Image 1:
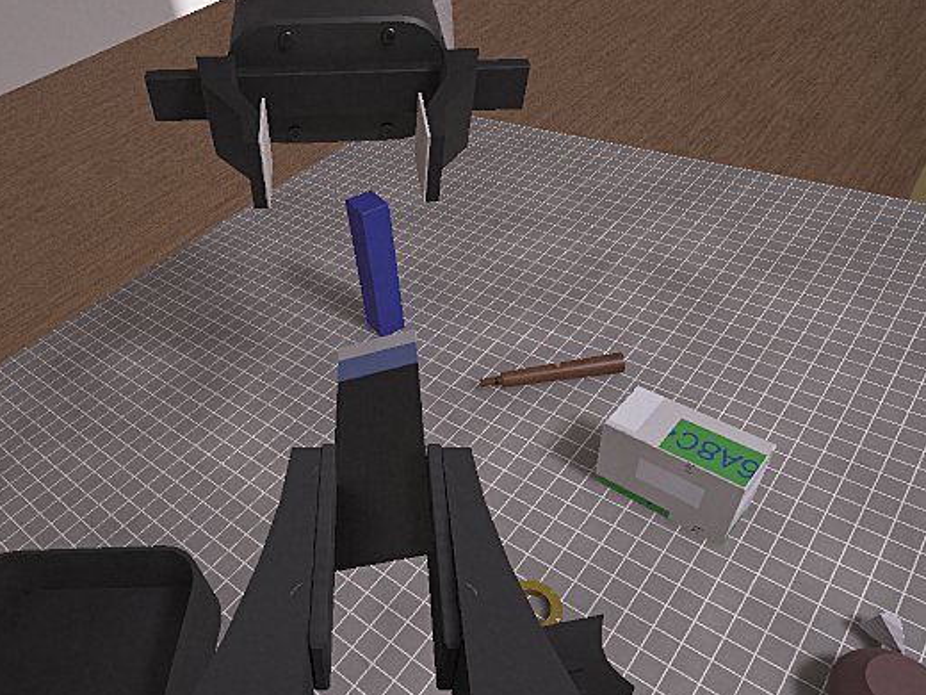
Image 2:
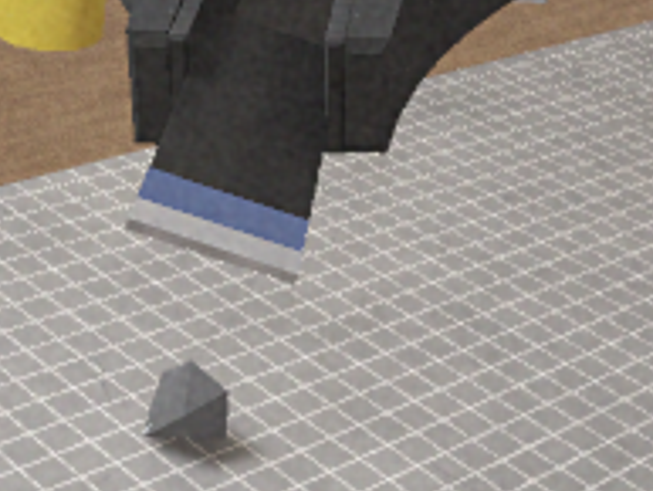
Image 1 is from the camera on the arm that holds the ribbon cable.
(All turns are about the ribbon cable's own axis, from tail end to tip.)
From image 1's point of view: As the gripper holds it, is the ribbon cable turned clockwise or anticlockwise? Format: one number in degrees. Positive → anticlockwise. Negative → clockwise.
18
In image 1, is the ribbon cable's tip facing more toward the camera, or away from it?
away
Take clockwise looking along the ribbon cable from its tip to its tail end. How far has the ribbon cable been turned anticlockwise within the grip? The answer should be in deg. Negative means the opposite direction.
-18
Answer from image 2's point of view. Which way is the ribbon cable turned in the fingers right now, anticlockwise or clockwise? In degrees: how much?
18° clockwise
